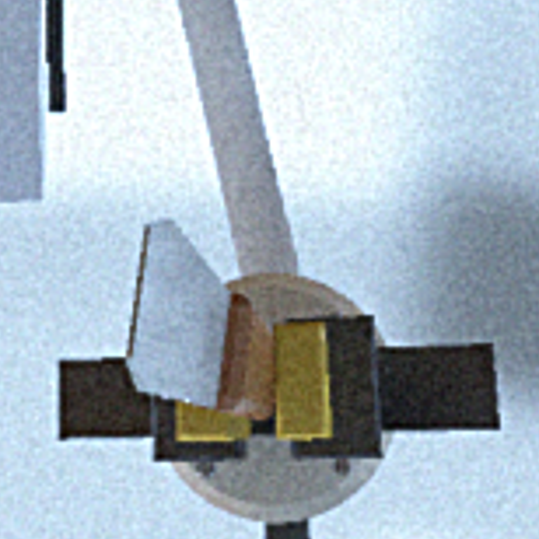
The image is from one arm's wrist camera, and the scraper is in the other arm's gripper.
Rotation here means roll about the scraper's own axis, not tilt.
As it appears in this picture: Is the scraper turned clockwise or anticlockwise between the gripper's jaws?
clockwise
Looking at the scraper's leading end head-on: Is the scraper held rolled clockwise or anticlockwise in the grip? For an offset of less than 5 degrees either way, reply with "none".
clockwise
